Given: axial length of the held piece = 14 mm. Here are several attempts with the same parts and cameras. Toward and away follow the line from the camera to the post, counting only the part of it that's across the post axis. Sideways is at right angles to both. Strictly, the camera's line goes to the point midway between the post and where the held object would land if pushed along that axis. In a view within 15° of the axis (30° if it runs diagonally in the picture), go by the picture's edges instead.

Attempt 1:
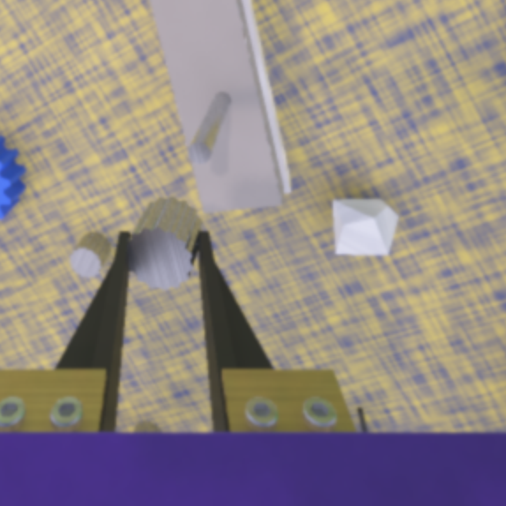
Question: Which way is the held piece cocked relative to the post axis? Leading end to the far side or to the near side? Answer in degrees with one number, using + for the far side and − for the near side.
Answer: 0
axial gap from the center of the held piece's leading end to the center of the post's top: 26 mm

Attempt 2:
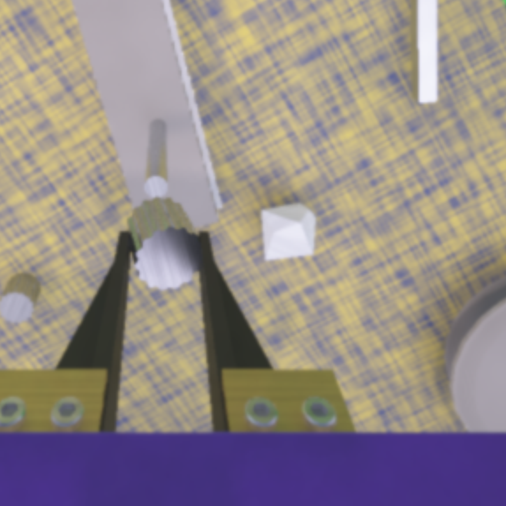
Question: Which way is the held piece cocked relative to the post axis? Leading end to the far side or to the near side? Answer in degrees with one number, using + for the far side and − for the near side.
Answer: 1
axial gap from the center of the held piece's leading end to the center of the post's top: 25 mm

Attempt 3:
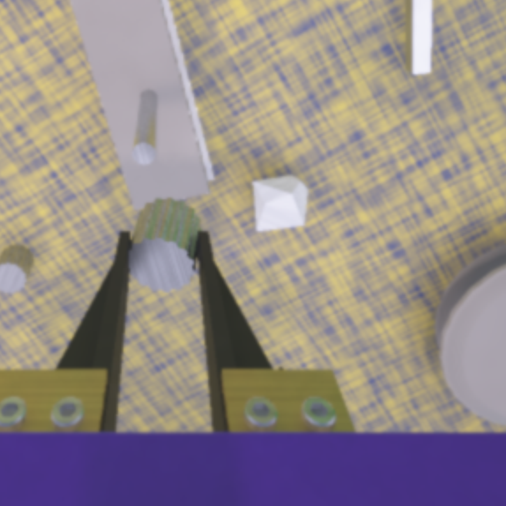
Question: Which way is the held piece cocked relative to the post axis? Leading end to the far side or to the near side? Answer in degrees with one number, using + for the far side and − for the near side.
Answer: -9
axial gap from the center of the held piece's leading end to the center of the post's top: 26 mm

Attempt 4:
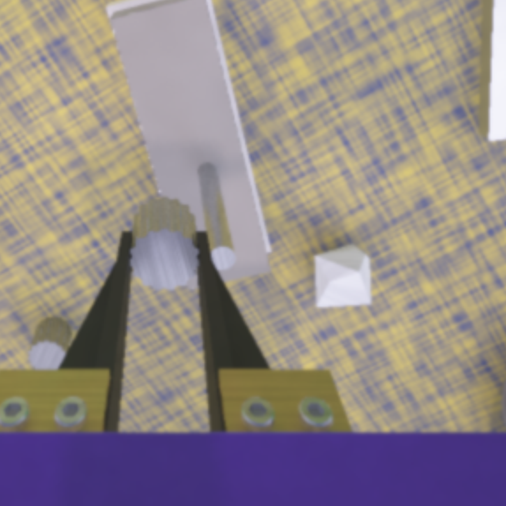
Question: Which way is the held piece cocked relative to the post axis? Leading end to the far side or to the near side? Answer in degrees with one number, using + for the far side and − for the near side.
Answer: 0
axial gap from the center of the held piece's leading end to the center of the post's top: 3 mm

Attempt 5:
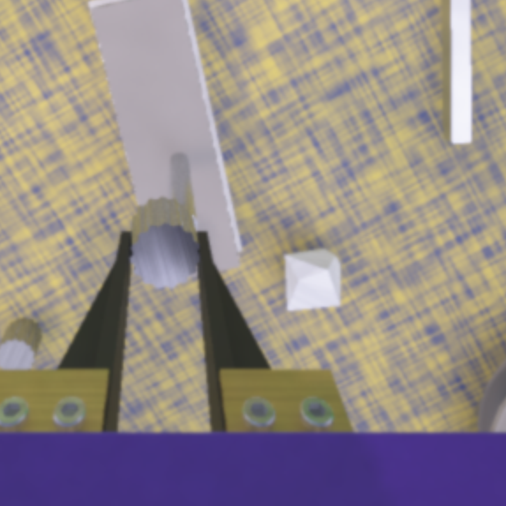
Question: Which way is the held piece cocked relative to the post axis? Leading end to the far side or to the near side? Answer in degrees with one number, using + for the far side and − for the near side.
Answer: 0
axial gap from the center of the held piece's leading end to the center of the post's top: 11 mm

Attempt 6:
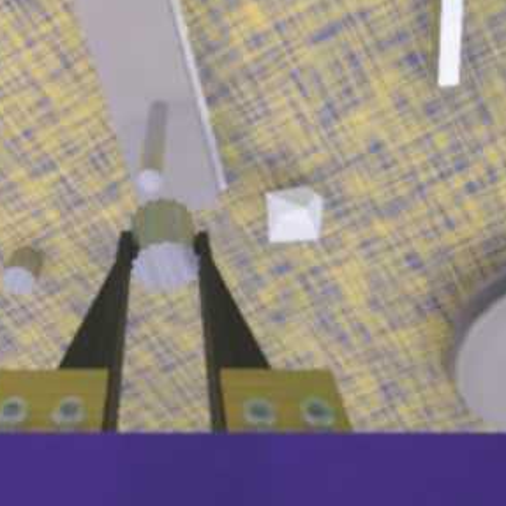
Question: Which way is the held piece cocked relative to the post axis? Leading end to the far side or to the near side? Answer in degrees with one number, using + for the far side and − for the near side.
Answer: -7
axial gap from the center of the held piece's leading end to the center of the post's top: 18 mm

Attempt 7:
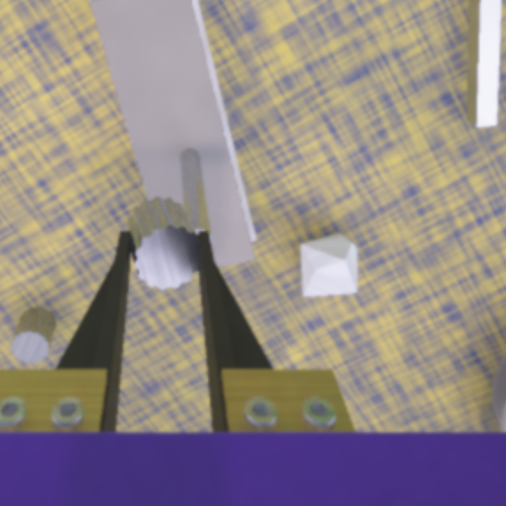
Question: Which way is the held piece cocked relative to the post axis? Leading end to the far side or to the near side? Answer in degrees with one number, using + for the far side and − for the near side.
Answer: 2
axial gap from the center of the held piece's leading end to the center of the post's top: 2 mm
